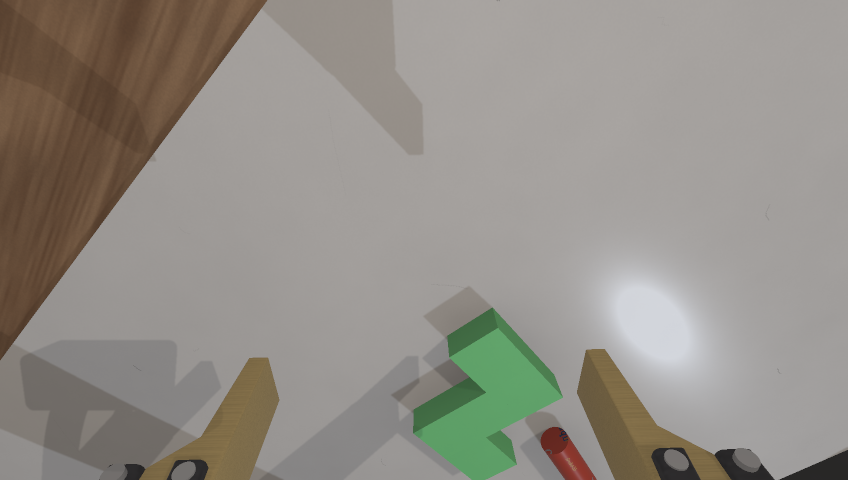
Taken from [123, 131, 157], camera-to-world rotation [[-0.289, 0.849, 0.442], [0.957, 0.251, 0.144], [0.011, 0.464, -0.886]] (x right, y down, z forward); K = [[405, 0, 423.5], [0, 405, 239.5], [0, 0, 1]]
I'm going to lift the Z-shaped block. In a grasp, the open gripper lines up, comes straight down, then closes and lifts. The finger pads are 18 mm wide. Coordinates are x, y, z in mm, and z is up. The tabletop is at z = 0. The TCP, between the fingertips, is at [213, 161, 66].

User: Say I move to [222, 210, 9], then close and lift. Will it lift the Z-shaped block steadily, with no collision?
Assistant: No

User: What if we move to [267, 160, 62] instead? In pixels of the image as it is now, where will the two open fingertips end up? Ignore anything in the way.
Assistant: [258, 472] and [509, 466]
